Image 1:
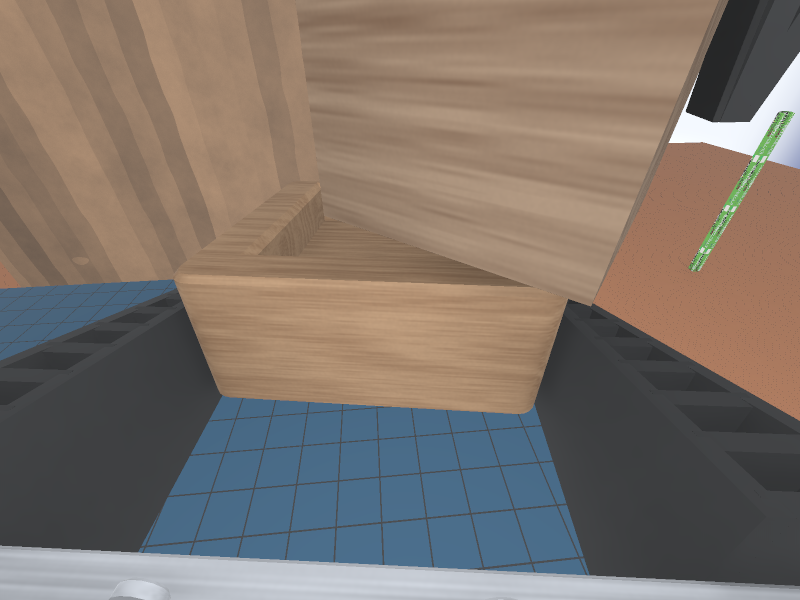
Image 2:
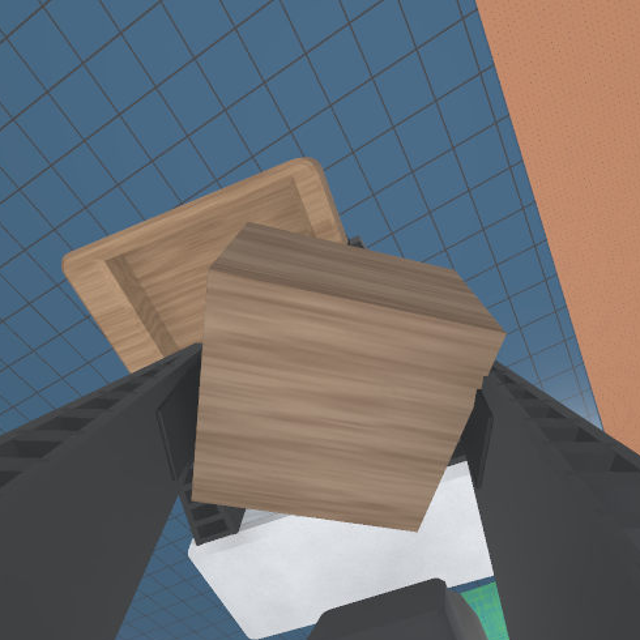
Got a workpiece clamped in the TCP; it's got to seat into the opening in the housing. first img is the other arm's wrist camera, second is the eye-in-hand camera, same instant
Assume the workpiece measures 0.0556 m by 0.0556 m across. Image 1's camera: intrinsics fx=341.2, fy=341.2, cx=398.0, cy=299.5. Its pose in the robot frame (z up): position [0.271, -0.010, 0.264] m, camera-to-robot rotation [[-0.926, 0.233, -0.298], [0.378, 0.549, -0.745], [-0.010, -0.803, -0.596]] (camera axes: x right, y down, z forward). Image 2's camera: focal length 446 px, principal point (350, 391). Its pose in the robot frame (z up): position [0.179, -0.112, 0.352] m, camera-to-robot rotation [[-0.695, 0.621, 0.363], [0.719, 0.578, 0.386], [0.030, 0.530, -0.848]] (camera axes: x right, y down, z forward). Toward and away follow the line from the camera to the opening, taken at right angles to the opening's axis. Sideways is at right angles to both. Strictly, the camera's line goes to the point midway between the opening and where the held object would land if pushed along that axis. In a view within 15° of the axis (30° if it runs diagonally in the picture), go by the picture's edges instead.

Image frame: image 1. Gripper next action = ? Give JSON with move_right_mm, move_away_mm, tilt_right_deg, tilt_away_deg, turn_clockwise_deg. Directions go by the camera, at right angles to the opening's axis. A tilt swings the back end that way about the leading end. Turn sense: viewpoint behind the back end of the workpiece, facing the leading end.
{"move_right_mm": -25.4, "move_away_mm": 12.3, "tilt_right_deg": 0, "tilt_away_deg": 3, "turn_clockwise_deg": -33}
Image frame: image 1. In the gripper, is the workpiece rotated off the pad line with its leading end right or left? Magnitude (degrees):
left, 4 degrees
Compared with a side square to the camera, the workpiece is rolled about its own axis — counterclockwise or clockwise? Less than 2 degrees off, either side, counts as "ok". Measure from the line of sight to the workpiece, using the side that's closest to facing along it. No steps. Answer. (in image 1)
clockwise
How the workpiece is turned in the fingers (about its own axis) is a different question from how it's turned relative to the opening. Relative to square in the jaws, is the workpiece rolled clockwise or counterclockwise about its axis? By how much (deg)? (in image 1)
clockwise, 13 degrees
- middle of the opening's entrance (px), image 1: (393, 212)
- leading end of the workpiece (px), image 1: (492, 207)
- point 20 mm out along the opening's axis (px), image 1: (393, 134)
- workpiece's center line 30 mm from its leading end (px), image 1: (519, 49)
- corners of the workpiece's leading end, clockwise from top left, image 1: (324, 216), (449, 163), (644, 199), (590, 306)
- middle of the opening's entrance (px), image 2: (239, 320)
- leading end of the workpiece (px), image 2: (332, 341)
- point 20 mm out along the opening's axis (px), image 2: (224, 345)
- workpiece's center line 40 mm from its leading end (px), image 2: (332, 419)
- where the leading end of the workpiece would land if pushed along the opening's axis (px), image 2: (333, 333)
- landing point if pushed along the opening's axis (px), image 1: (488, 232)
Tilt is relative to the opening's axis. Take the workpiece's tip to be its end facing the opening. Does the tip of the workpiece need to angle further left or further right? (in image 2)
Further right
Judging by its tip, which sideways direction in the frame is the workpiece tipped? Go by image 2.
Left
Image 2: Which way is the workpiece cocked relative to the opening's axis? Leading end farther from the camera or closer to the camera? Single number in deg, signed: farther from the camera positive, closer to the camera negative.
-2
